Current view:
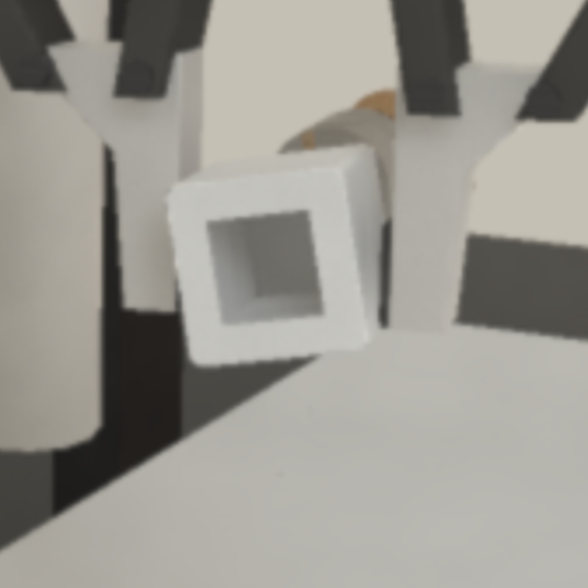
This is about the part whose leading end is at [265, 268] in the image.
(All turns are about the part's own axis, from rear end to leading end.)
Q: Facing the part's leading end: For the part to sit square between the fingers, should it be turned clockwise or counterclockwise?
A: Clockwise

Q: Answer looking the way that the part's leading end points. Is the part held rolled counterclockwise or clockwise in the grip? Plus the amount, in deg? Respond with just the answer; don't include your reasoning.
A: Clockwise, 10.3 deg

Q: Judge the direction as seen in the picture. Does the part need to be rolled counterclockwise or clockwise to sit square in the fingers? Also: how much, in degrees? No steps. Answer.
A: Clockwise, 10.3 deg

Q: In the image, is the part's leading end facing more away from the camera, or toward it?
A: Toward

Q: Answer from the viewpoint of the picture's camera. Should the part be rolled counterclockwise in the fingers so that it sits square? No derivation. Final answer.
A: No
